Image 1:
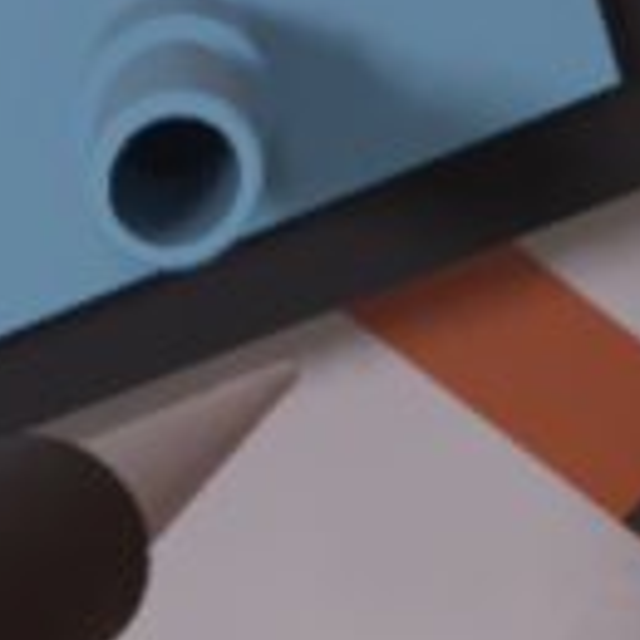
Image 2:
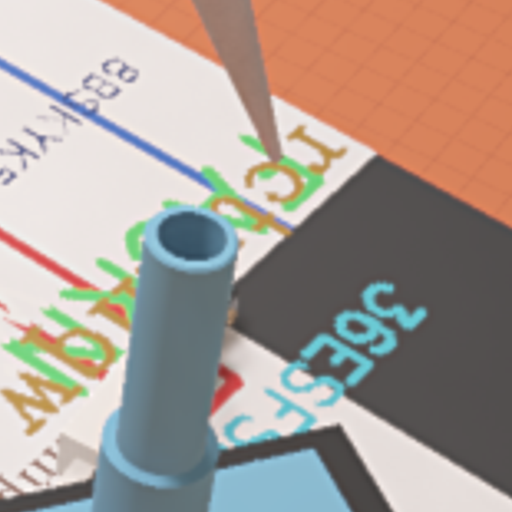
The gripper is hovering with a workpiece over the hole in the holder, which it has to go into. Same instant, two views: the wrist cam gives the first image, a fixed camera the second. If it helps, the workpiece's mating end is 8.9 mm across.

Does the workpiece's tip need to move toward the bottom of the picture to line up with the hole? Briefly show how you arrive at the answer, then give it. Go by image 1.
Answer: Tip at (285, 374), hole at (173, 181)
Gap along the axis ≈ 23.8 mm
Pushed straight in, it lands at (272, 309)
Its miss has a component of 124.2 px toward the bottom of the picture
Scale that way ≈ 14.28 px/mm
Offset = 124.2 / 14.28 = 8.7 mm
So: no

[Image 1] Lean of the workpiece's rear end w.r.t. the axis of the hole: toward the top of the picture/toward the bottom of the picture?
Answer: down

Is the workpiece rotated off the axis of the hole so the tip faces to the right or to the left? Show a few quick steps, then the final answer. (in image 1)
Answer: Tip at (285, 374)
30 mm back along its center line: (111, 498)
If it were straight, that would be at (307, 482)
The difference has a component of 191.2 px to the left
At about 18.5 px/mm, that's 191.2 / 18.5 = 10.3 mm
Its rear end leans asin(10.3 / 30) = 20° that way, so its tip points to the right
So: right
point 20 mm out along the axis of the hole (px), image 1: (174, 223)
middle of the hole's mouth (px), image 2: (192, 236)
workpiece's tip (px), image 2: (276, 157)
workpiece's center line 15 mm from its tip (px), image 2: (247, 74)
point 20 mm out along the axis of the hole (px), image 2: (209, 125)
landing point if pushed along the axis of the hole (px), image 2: (252, 291)

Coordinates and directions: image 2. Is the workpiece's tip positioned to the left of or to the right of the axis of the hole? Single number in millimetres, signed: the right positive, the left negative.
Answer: 8.8

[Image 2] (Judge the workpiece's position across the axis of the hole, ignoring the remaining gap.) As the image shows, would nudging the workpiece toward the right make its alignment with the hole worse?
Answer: Yes
